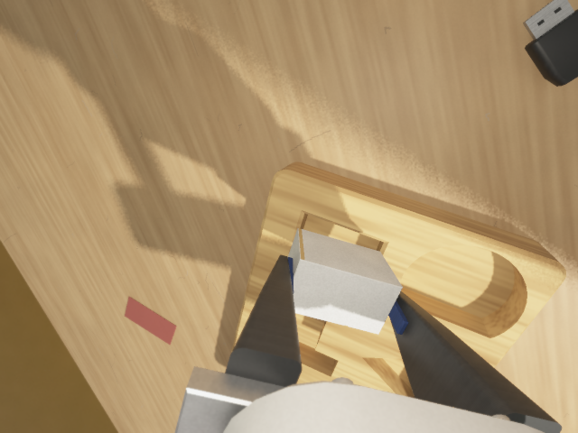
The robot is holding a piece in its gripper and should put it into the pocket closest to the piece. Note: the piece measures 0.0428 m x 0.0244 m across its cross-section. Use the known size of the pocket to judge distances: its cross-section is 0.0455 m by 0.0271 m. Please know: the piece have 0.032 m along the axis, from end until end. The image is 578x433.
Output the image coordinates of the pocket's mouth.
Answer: (335, 249)
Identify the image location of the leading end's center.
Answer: (331, 260)
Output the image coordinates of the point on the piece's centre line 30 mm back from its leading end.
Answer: (340, 296)
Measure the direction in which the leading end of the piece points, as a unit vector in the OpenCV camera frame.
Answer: [0.00, -0.35, 0.94]
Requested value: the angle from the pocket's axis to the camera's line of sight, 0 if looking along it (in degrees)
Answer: 28 degrees
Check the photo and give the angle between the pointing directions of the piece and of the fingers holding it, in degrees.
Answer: 0 degrees
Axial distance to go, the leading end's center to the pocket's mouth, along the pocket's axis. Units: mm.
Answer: 18.8 mm
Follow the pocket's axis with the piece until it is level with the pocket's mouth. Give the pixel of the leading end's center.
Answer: (336, 244)
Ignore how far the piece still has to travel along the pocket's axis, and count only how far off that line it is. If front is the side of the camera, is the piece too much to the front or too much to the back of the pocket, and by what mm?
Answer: Too much to the front, 3.1 mm.
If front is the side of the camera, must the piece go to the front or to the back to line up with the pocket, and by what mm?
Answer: To the back, 3.1 mm.
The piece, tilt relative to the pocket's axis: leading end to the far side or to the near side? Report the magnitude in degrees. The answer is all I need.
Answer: Far side, 5 degrees
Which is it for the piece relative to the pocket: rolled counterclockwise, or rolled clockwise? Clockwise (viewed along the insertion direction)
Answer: Clockwise
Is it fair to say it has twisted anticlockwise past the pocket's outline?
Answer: No
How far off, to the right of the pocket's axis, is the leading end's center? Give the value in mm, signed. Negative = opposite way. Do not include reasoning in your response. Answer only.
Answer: 0.1
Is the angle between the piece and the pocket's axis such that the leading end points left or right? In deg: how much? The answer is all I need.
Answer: Left, 17 degrees
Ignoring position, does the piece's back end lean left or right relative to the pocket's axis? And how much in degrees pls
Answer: Right, 17 degrees
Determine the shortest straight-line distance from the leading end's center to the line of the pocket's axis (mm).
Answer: 3.1 mm
